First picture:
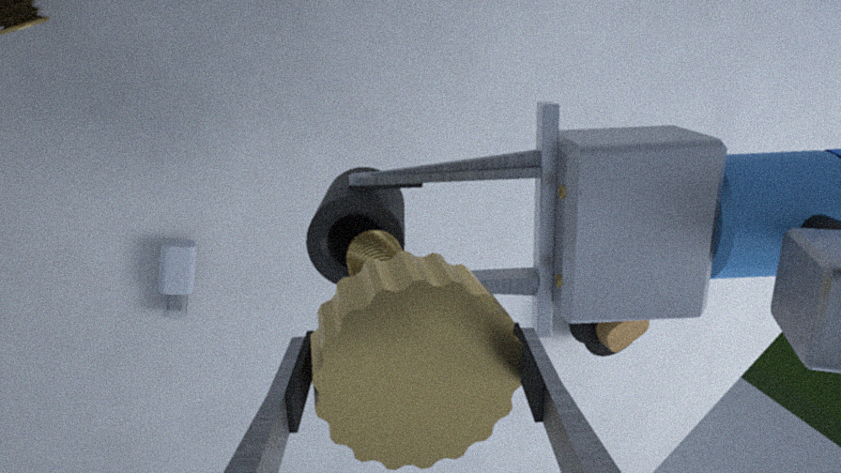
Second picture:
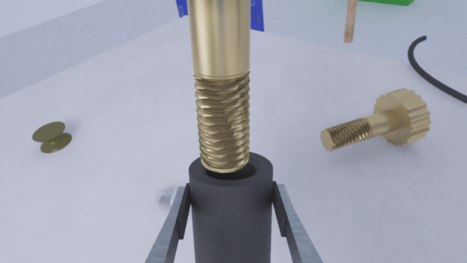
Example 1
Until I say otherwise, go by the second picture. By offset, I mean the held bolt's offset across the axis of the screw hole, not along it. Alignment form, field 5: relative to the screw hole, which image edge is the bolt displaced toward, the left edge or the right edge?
Left edge
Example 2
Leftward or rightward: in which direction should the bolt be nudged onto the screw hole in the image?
Rightward
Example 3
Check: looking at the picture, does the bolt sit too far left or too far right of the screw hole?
Too far left
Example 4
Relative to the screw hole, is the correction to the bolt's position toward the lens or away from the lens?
Away from the lens
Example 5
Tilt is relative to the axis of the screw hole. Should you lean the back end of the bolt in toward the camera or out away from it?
away
